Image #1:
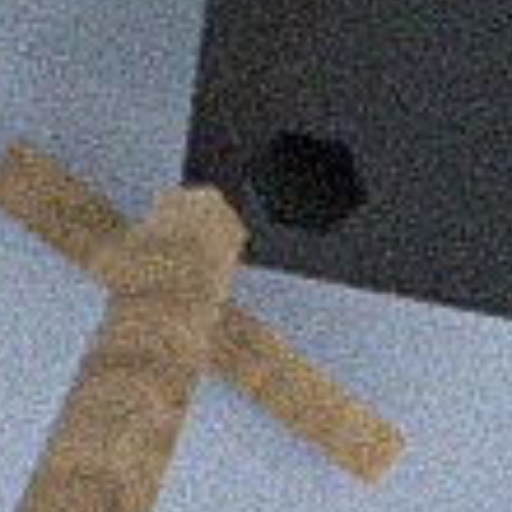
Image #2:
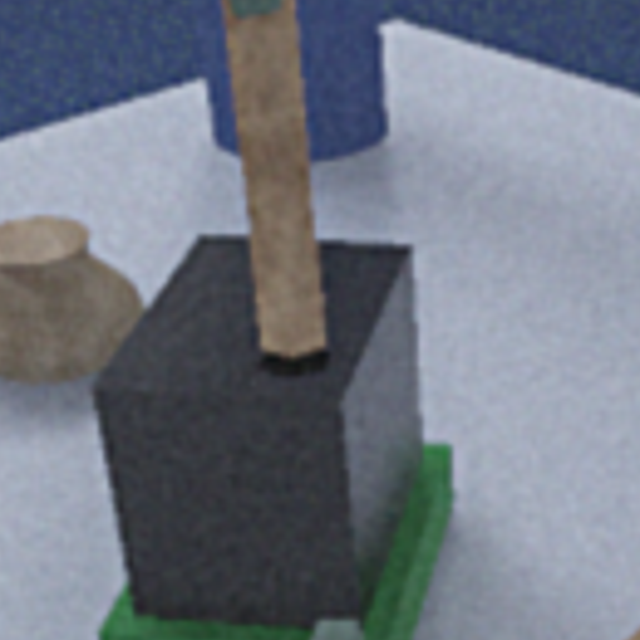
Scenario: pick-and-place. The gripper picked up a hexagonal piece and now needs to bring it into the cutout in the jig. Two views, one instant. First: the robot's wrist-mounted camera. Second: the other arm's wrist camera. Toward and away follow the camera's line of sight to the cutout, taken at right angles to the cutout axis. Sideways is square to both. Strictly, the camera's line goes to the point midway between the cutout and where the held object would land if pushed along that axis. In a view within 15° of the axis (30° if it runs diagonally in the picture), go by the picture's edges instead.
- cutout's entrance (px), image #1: (306, 185)
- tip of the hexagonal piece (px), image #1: (192, 231)
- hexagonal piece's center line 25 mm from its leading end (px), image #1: (148, 346)
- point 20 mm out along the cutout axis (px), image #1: (282, 267)
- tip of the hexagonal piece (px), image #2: (293, 339)
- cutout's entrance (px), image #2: (294, 359)
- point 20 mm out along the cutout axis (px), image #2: (283, 257)
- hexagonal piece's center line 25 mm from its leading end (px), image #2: (279, 202)
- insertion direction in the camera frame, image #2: [-0.01, 0.82, 0.57]
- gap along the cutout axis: 9.9 mm
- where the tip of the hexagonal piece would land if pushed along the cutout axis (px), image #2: (299, 389)
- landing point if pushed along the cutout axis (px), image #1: (208, 192)

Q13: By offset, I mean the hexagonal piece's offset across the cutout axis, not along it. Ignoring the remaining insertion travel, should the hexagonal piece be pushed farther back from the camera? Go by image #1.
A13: No.

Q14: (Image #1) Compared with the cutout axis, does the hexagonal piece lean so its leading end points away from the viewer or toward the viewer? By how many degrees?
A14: 0°

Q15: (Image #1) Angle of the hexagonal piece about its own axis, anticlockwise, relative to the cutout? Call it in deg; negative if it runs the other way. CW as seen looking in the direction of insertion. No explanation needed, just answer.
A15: 14

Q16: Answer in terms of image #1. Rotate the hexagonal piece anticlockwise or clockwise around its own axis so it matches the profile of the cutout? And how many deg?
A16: 14° clockwise

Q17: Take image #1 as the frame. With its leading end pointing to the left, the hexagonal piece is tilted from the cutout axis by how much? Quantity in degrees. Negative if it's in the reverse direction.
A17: 0

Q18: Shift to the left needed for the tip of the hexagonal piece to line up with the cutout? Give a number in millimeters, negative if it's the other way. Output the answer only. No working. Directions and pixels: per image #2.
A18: 0.2
